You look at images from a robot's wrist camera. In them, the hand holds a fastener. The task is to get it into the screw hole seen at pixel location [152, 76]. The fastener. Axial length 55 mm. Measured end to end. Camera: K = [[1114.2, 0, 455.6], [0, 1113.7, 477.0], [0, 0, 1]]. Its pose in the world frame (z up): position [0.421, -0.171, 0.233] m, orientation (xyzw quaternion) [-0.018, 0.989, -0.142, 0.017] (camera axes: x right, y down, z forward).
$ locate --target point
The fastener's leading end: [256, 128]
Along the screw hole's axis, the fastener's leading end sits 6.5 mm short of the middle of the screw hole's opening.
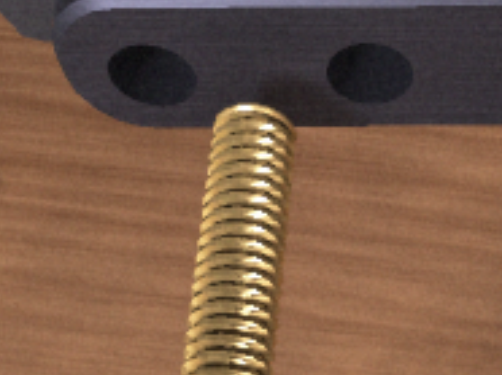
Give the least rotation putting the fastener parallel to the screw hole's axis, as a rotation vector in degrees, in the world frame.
[0, 0, 3]

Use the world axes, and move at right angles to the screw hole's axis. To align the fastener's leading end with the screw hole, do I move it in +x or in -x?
+x

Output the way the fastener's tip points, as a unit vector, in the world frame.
[0.01, -1.00, -0.09]

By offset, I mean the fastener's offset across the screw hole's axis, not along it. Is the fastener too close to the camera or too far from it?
Too close

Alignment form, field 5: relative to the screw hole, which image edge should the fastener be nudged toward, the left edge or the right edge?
Left edge

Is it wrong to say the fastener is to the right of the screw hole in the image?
No

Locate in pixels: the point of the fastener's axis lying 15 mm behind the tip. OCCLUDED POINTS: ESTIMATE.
[240, 264]

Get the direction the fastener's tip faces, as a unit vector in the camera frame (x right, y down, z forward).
[0.03, -0.93, 0.37]

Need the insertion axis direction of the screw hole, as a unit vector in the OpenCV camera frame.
[-0.02, -0.93, 0.37]

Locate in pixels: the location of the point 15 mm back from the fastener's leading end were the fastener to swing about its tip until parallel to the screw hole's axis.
[248, 264]

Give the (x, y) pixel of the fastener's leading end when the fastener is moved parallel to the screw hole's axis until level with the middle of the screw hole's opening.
[259, 74]

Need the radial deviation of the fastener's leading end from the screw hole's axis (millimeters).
10.3
